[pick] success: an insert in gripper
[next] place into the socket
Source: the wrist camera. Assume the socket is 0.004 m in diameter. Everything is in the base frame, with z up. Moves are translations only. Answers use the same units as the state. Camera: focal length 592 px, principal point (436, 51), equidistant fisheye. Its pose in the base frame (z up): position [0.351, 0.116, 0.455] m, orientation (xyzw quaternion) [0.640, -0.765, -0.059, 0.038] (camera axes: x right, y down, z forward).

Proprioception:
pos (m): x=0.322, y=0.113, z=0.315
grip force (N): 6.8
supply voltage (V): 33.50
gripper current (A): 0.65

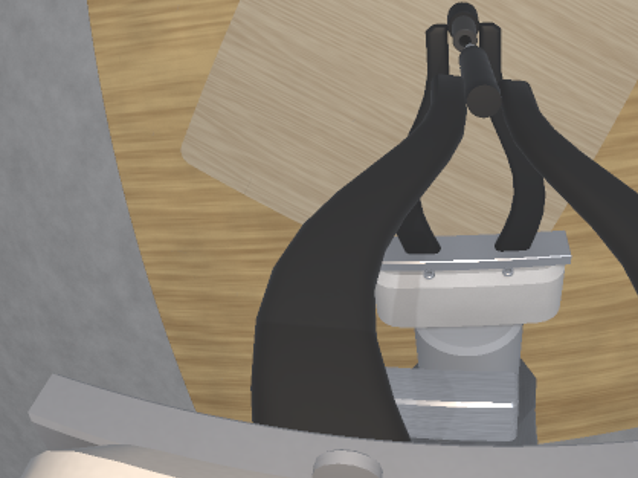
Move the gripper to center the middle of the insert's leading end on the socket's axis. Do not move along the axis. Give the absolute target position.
x=0.323, y=0.114, z=0.315
